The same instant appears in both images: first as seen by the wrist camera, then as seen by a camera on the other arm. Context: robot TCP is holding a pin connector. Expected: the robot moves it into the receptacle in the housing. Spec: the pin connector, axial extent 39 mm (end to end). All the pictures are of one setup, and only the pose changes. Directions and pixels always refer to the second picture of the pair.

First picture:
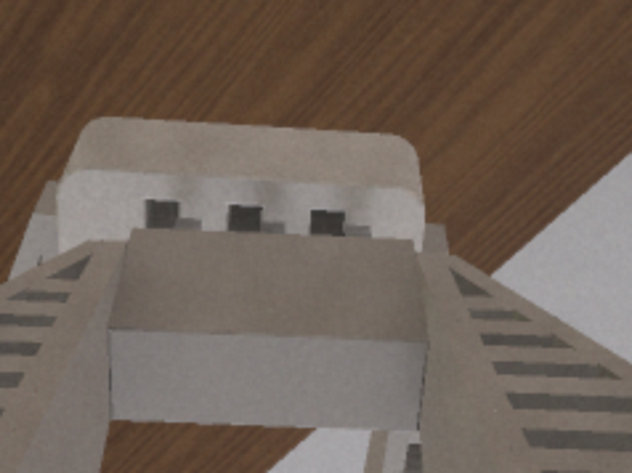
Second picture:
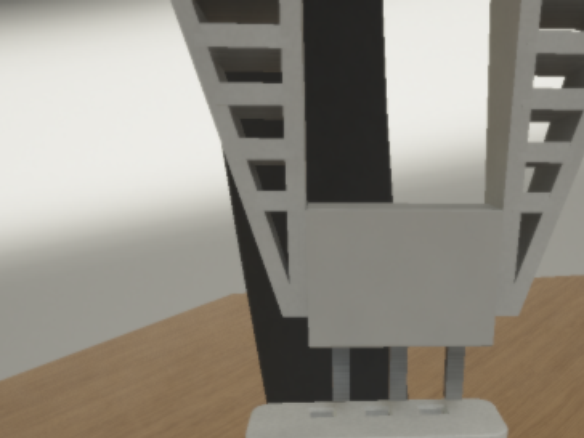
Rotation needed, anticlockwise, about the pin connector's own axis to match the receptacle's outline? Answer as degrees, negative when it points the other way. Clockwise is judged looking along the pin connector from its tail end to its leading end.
-1
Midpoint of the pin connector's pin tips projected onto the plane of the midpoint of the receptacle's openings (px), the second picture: [397, 410]
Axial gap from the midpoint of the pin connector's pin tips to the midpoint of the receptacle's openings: 2.7 mm

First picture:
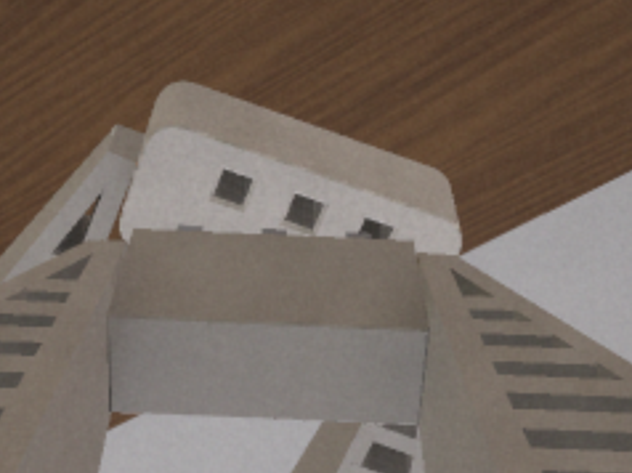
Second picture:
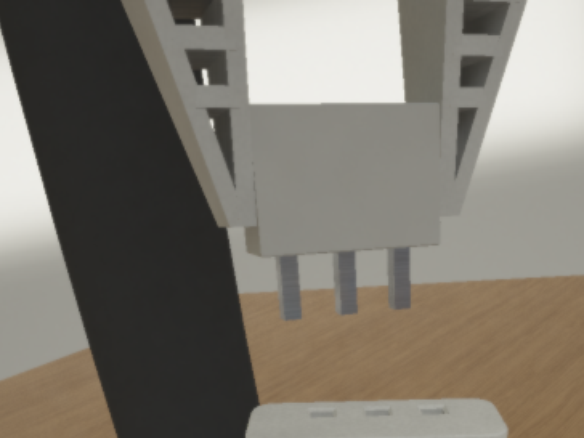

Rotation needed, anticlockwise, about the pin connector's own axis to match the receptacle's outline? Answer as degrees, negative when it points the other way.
-18
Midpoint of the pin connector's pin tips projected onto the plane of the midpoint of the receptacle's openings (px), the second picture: [348, 406]
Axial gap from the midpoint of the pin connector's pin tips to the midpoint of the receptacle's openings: 20.4 mm

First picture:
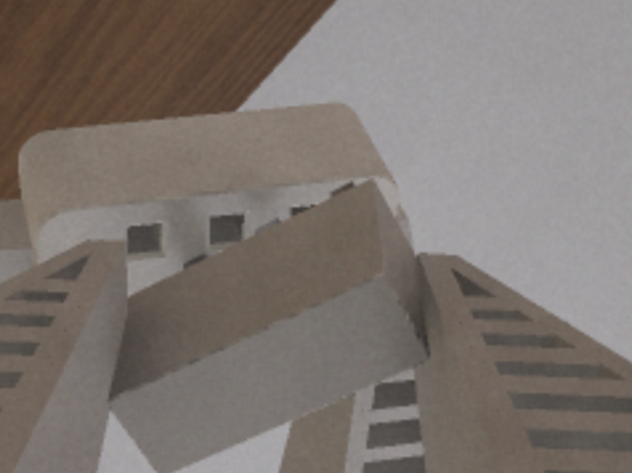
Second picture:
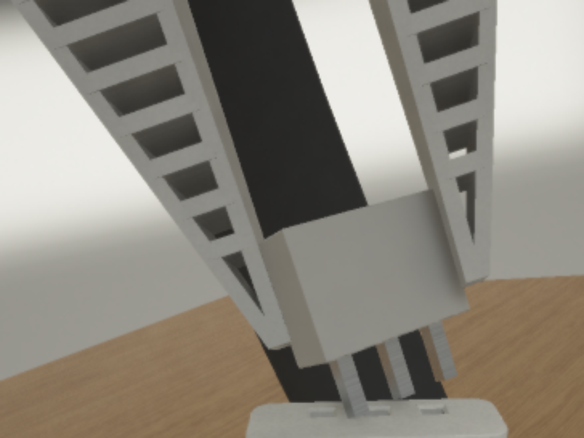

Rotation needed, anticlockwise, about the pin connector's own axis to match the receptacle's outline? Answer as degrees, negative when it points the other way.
-31
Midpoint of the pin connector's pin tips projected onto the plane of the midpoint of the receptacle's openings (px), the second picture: [404, 408]
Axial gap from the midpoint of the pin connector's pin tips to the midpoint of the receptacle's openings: 2.8 mm
